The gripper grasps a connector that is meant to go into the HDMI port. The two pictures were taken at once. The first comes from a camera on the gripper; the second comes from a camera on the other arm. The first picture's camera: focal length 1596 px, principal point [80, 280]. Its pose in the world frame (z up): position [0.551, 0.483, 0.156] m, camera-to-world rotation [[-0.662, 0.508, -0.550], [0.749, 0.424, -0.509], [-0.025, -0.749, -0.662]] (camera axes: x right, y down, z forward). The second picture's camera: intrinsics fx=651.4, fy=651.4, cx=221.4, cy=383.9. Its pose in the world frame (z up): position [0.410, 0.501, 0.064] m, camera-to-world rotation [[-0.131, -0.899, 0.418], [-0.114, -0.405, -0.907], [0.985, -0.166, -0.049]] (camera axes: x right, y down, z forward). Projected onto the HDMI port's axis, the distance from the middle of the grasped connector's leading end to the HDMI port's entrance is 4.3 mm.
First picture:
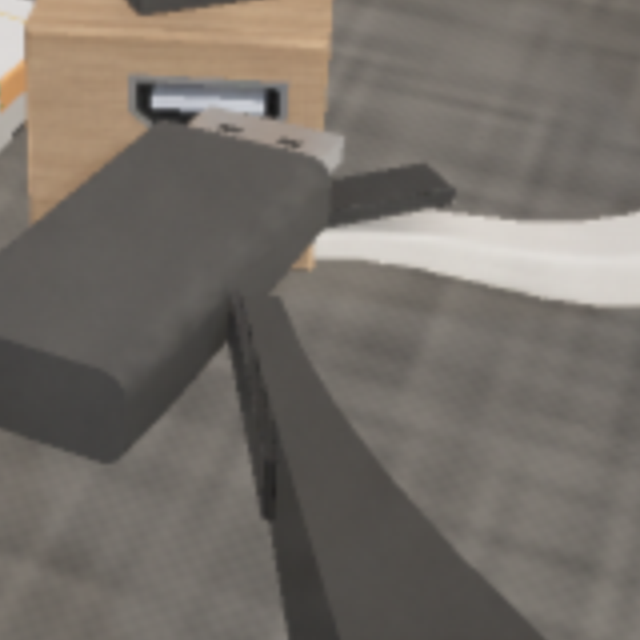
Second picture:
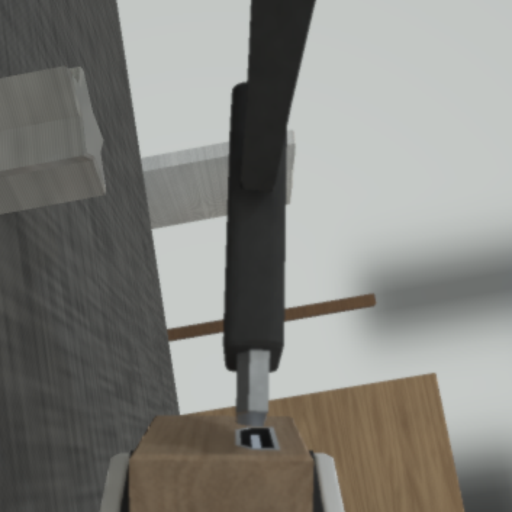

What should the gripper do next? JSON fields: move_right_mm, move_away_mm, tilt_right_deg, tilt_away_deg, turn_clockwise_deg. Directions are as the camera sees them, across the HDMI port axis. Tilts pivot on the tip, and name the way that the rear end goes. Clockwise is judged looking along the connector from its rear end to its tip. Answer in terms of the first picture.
{"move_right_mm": -7.1, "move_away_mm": -0.3, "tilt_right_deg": 20, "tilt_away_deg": -1, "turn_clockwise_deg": -1}
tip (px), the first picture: [275, 140]
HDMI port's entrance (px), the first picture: [207, 107]
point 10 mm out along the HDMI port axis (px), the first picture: [197, 152]
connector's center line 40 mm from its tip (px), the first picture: [78, 331]
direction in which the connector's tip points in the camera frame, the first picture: [0.48, -0.44, 0.76]
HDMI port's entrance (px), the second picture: [256, 437]
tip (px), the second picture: [251, 419]
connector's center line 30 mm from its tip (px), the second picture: [255, 229]
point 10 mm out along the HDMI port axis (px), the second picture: [256, 375]
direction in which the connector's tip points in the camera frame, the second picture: [-0.03, 0.98, -0.20]
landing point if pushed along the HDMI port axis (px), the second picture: [250, 448]
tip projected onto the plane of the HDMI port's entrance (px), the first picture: [277, 121]
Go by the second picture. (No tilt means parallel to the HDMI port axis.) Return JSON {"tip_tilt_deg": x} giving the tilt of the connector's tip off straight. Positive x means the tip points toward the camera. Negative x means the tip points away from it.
{"tip_tilt_deg": 20}
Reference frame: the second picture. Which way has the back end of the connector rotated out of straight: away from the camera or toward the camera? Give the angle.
Away from the camera, 20°
